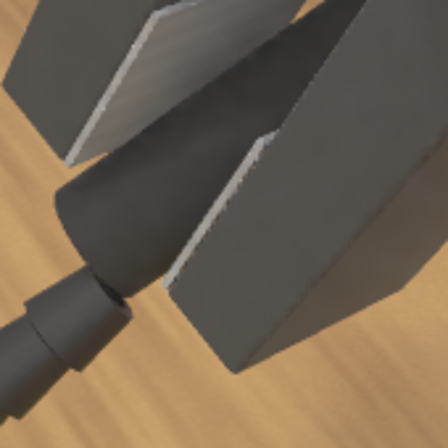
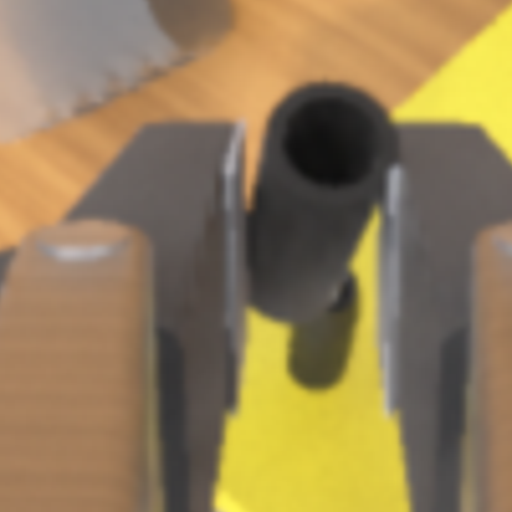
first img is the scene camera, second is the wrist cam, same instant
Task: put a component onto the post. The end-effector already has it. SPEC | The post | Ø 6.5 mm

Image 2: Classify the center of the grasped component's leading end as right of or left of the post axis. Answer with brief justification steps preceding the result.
Leading end at (288, 274), post at (330, 285)
Gap along the axis ≈ 0.5 mm
Pushed straight on, it lands at (287, 276)
Its miss has a component of 43.6 px left
Scale that way ≈ 11.38 px/mm
Offset = 43.6 / 11.38 = 3.8 mm
Answer: left
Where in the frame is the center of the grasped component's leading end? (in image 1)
(90, 246)
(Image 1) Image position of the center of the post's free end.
(111, 290)
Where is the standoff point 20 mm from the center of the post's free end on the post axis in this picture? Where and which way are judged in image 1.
(332, 114)
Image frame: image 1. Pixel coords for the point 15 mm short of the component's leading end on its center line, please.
(260, 127)
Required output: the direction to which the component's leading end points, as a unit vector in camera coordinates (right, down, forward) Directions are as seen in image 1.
[-0.80, 0.54, 0.26]
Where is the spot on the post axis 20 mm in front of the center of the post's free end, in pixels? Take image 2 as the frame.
(347, 190)
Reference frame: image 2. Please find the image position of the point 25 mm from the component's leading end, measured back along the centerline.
(326, 156)
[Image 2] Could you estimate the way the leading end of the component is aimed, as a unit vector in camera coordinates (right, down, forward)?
[-0.13, 0.34, 0.93]
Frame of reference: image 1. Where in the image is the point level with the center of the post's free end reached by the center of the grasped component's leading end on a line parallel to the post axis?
(85, 250)
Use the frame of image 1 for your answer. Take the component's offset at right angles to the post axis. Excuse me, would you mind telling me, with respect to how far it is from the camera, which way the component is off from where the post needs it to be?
Too far from the camera
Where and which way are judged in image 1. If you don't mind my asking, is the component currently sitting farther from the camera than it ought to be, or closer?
farther
